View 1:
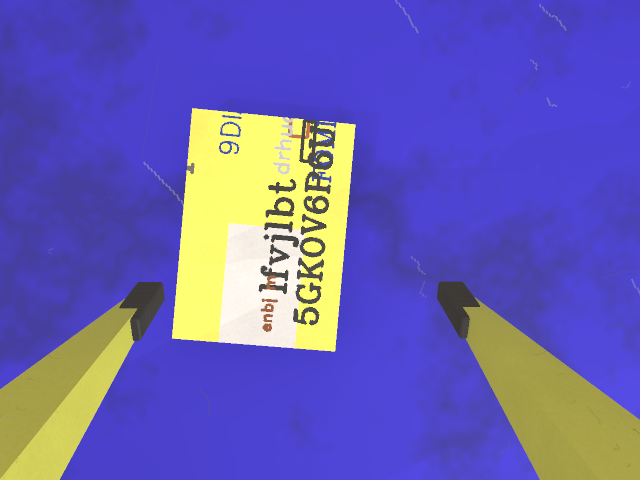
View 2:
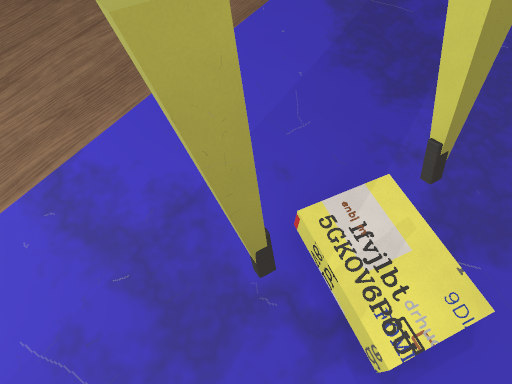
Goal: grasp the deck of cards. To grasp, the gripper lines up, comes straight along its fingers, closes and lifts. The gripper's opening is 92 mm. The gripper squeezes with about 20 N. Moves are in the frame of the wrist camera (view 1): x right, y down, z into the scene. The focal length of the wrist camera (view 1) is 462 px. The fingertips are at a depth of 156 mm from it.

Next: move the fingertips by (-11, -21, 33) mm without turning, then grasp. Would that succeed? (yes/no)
yes
